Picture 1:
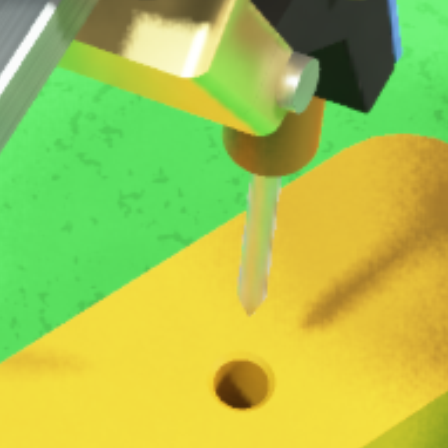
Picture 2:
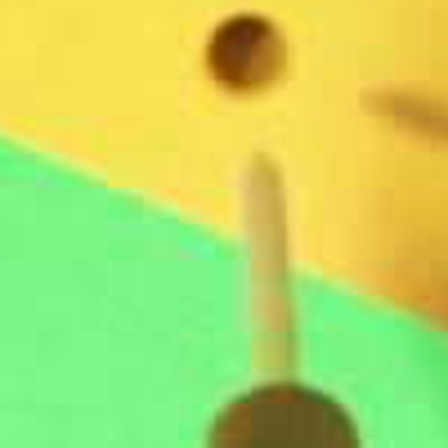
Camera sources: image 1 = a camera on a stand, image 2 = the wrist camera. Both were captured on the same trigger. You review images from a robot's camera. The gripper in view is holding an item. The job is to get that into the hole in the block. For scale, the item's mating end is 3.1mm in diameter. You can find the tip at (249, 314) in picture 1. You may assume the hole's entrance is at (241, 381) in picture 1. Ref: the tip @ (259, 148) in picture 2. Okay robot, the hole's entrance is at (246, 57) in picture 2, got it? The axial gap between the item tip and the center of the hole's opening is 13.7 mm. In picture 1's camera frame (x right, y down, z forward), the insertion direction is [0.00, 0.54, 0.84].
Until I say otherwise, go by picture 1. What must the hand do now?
It's lined up and straight, so guide it straight in.
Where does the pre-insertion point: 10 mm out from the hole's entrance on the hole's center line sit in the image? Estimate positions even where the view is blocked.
(247, 337)
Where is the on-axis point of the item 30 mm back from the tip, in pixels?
(267, 162)
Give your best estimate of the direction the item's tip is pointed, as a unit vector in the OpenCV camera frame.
[0.00, 0.55, 0.83]
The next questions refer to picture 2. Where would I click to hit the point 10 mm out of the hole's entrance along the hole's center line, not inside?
(249, 125)
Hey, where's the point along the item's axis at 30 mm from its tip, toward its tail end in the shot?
(277, 400)
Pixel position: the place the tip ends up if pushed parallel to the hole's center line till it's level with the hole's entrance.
(254, 53)
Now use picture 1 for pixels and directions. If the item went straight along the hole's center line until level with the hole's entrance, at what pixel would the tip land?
(241, 375)
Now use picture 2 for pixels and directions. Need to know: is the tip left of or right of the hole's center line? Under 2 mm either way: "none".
none
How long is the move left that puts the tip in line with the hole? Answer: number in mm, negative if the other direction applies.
0.6
